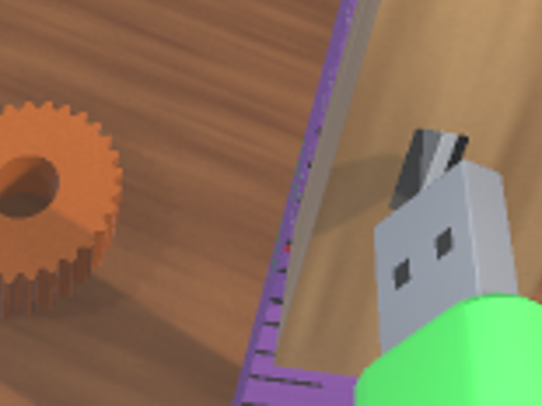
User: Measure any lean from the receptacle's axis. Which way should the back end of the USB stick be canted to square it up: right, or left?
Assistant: It should be canted left.

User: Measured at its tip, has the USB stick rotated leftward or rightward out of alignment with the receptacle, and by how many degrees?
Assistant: Leftward, 8°

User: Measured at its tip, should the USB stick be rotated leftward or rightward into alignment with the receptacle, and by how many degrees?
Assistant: Rightward, 8°

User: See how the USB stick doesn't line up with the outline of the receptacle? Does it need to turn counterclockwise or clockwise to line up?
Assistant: counterclockwise

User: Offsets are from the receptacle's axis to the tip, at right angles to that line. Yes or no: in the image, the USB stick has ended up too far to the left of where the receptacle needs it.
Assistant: No

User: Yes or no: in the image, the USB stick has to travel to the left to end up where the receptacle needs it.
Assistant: Yes

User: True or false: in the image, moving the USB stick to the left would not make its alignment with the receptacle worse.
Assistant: True
